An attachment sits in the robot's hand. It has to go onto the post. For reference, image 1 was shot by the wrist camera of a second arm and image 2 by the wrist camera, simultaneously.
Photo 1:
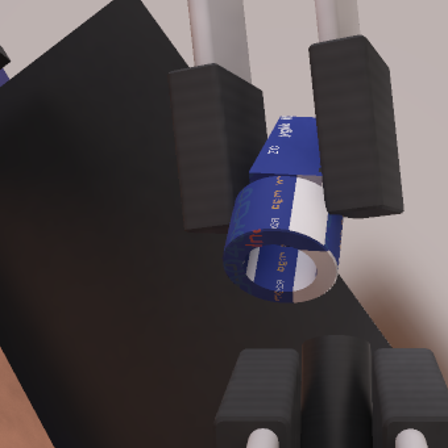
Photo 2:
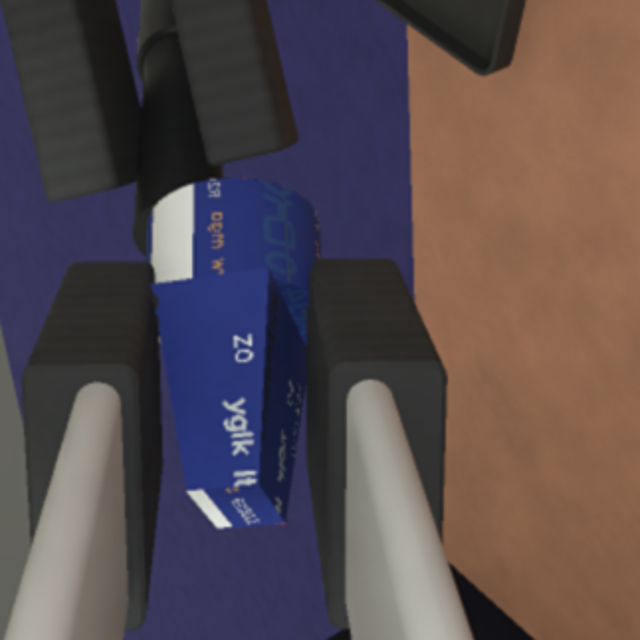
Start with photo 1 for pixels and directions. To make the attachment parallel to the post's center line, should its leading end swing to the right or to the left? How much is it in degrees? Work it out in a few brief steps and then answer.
Leading end at [279, 269]
30 mm back along its center line: [297, 152]
If it were straight, that would be at [283, 125]
The difference has a component of 13.6 px to the right
At about 5.16 px/mm, that's 13.6 / 5.16 = 2.6 mm
Its rear end leans asin(2.6 / 30) = 5° that way, so its leading end points to the left
=> 5° right
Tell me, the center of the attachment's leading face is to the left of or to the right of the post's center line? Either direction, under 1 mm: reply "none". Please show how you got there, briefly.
Leading end at [279, 269], post at [336, 346]
Gap along the axis ≈ 11.1 mm
Pushed straight on, it lands at [278, 328]
Its miss has a component of 58.1 px to the left
Scale that way ≈ 5.78 px/mm
Offset = 58.1 / 5.78 = 10.1 mm
=> left
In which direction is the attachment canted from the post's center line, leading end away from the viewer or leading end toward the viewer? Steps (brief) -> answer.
Leading end at [279, 269]
30 mm back along its center line: [297, 152]
If it were straight, that would be at [283, 125]
The difference has a component of 22.2 px away from the viewer
At about 2.95 px/mm, that's 22.2 / 2.95 = 7.5 mm
Its rear end leans asin(7.5 / 30) = 14° that way, so its leading end points toward the viewer
=> toward
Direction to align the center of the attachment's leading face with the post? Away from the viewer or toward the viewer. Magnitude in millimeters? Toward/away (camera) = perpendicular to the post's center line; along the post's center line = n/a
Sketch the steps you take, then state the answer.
Photo 1: leading end at [279, 269], post at [336, 346]
Photo 2: leading end at [233, 225], post at [178, 234]
Let g be the gap along the axis, d the offset away from photo 1's camera, and s the offset to the right in photo 1
s ≈ -10.0 mm
In photo 1 it looks 13.4 mm out along the axis: 0.95 g - 0.32 d - 0.01 s = 13.4
In photo 2 it looks -1.2 mm out along the axis: 0.68 g + 0.69 d + 0.25 s = -1.2
Solving: g = 11.0 mm, d = -8.9 mm
=> 8.9 mm away
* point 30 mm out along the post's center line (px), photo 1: [335, 199]
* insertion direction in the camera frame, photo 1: [-0.02, 0.92, -0.40]
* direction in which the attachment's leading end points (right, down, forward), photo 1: [-0.11, 0.78, -0.61]
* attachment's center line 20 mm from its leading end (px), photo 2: [235, 381]
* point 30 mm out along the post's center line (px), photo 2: [175, 416]
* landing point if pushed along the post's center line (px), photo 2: [231, 166]
